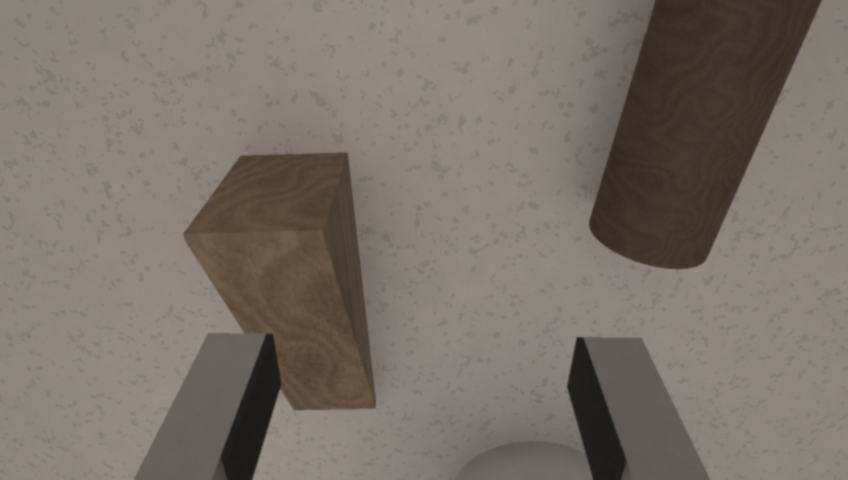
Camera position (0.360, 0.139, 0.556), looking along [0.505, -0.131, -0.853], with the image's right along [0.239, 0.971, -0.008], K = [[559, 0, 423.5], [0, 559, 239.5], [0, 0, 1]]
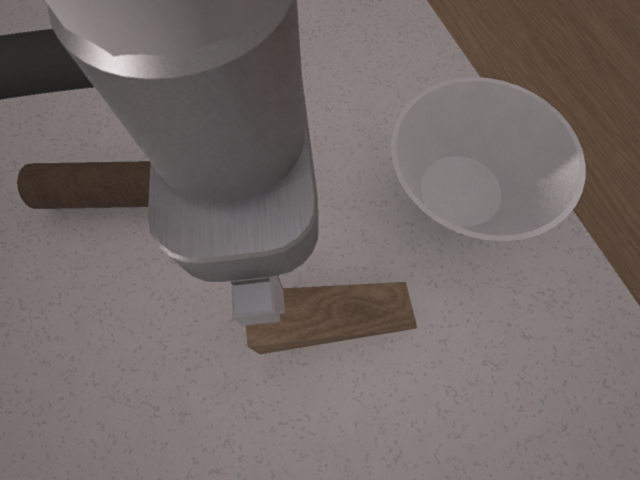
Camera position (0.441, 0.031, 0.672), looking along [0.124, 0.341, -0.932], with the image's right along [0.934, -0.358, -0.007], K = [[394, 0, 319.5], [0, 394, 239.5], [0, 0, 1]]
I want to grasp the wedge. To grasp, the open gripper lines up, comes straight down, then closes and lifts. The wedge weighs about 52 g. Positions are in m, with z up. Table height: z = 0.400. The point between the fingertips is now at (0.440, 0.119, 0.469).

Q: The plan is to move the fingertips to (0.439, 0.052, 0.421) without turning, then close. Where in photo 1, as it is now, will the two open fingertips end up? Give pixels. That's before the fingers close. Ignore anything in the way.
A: (105, 282) and (312, 284)

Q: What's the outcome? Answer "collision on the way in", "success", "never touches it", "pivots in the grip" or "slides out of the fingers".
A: collision on the way in

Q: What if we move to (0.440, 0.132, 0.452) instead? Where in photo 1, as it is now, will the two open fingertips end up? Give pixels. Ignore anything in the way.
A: (346, 299) and (611, 302)

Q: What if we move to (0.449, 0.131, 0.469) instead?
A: (344, 378) and (630, 381)

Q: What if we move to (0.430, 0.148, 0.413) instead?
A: (406, 174) and (627, 176)

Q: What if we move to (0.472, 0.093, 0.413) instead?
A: (279, 323) and (466, 325)

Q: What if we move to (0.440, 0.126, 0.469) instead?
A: (312, 352) and (608, 355)
